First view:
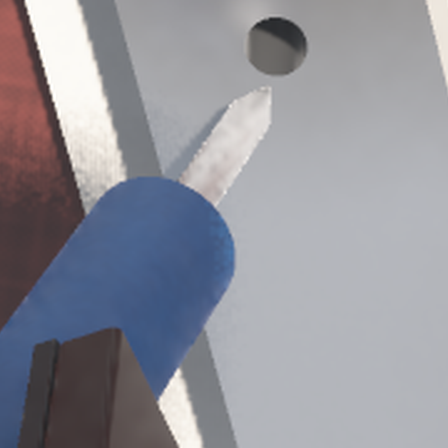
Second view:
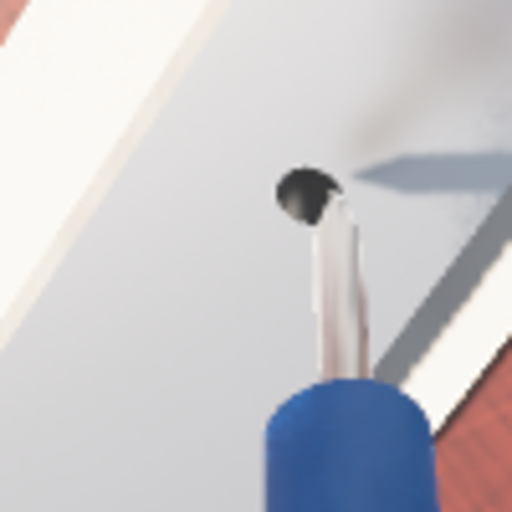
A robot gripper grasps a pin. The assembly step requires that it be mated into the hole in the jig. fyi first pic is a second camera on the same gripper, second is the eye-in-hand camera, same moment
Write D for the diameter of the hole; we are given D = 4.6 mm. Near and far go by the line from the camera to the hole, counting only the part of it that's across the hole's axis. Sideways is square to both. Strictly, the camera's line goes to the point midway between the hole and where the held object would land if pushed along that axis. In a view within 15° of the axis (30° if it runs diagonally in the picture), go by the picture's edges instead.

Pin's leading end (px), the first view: [268, 88]
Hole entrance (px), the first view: [276, 46]
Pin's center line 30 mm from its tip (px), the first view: [125, 299]
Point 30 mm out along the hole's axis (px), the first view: [243, 227]
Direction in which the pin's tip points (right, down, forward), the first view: [0.28, -0.33, 0.90]
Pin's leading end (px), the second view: [335, 193]
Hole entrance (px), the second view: [309, 196]
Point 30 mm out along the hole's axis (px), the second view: [208, 478]
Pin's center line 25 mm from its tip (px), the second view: [349, 461]
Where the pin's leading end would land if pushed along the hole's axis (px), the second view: [339, 179]
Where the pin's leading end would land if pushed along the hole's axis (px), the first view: [270, 79]

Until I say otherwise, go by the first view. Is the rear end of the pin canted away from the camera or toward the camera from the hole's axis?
Away

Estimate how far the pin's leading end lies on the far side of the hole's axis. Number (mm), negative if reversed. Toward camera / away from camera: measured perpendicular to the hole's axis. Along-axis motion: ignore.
2.6

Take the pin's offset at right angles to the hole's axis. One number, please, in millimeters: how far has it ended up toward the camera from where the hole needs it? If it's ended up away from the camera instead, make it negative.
-2.6 mm

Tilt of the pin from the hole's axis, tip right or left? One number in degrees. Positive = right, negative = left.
12

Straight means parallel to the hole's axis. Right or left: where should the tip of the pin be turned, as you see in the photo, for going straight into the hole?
left
